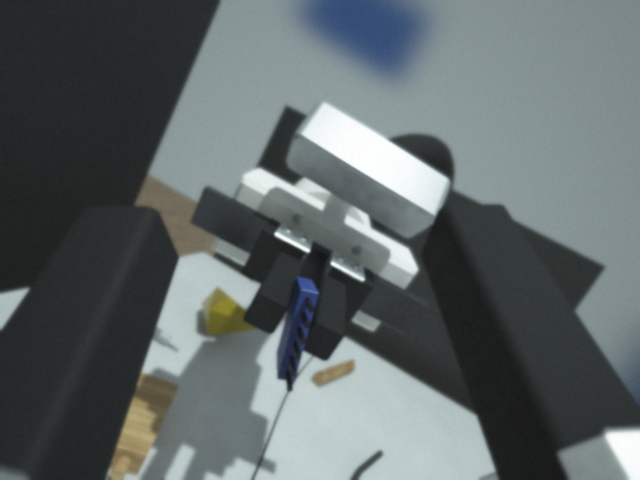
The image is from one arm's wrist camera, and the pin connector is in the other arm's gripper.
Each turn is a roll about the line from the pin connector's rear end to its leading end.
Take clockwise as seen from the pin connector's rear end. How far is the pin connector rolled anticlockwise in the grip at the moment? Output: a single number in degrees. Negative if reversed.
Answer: -13
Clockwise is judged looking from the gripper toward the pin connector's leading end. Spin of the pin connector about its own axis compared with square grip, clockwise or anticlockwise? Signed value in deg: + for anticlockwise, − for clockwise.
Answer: -13
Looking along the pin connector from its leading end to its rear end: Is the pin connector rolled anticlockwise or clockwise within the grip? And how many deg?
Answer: Anticlockwise, 13°
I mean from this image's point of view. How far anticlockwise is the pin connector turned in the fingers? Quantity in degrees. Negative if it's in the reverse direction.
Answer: +13
